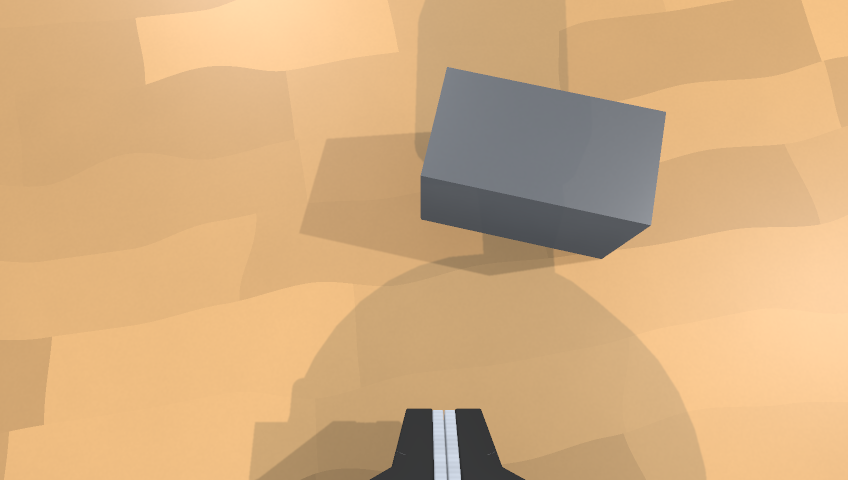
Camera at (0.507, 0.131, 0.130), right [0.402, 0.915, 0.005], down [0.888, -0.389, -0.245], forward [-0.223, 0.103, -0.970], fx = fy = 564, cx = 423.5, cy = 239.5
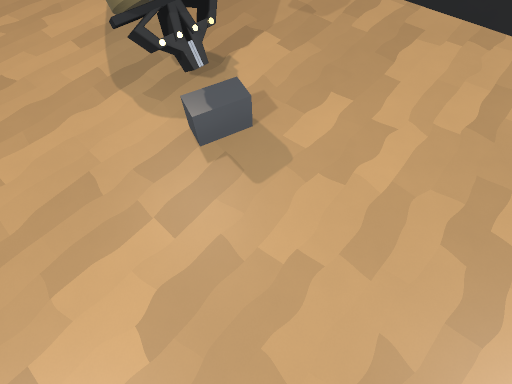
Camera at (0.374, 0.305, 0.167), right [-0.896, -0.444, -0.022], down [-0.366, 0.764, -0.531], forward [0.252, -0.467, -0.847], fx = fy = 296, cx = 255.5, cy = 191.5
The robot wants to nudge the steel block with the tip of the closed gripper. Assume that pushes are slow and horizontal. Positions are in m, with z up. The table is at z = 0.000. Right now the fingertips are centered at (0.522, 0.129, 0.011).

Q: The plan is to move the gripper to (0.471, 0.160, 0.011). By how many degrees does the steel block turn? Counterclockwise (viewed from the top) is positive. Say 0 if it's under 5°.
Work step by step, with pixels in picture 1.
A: The push goes from (442, 459) to (473, 178).
In picture 1, it goes mostly up.
The center of mass is at (530, 171). Projected to the push's height, it's at (527, 177).
The push's line passes left of the center of mass.
Pushing up, left of the center of mass, turns it clockwise.
Answer: -41

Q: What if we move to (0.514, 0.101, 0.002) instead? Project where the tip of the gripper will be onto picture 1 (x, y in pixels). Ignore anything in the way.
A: (302, 473)
